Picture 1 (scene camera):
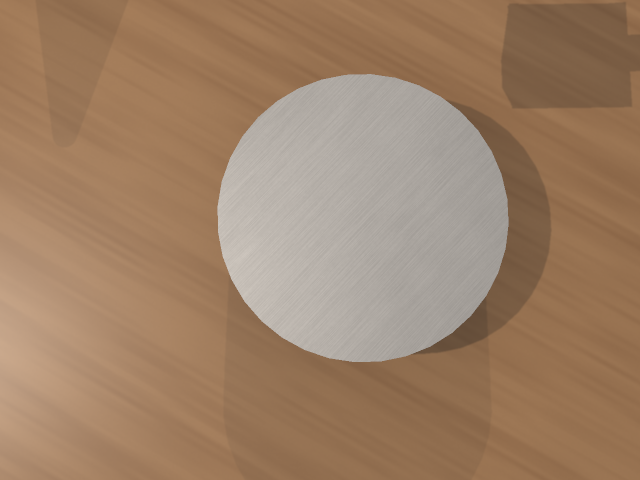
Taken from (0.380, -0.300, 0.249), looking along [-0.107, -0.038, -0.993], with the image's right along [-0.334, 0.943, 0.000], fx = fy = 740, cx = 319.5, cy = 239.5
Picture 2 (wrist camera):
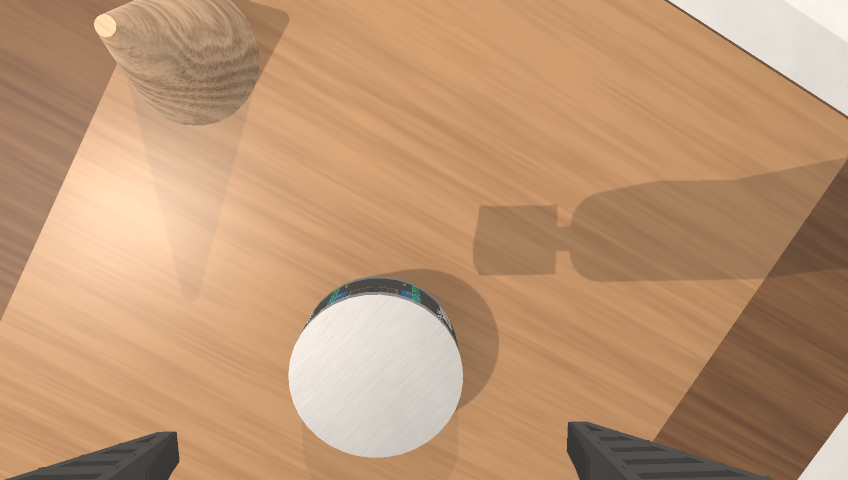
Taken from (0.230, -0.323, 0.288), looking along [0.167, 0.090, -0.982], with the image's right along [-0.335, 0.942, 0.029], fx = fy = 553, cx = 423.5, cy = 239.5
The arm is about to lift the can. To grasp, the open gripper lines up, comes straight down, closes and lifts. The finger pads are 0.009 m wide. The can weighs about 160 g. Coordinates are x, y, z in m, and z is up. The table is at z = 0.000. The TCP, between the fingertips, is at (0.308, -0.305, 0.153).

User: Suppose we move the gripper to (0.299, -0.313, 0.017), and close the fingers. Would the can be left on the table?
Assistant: Yes

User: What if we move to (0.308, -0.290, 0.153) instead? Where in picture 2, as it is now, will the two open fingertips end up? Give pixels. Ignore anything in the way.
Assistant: (232, 462) and (616, 452)
